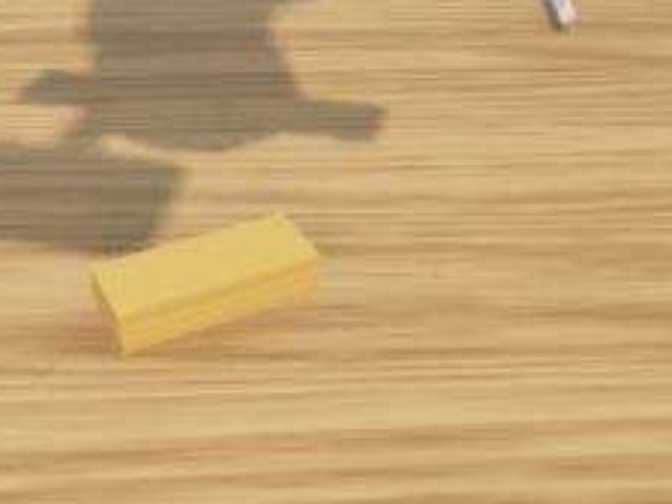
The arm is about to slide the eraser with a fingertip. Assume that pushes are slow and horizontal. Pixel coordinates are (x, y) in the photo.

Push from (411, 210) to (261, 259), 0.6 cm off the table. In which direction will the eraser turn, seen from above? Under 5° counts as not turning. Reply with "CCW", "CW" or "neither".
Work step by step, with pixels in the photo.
In the photo, it goes mostly left.
The center of mass is at (207, 279).
The push's line passes through the center of mass.
Pushing left, through the center of mass, slides it with almost no turn.
Answer: neither
